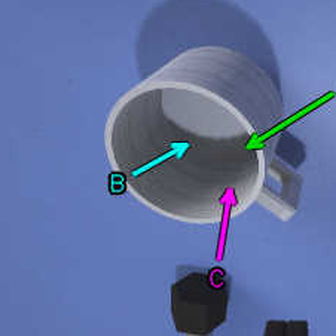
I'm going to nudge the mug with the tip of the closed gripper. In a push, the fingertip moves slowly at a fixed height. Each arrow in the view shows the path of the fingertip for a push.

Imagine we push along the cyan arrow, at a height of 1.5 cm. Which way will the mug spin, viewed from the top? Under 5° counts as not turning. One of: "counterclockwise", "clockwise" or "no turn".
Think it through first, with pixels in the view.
The push goes from [134, 173] to [186, 145].
In the view, it goes mostly right.
The center of mass is at [217, 133]. Projected to the push's height, it's at [223, 124].
The push's line passes through the center of mass.
Pushing right, through the center of mass, slides it with almost no turn.
Answer: no turn
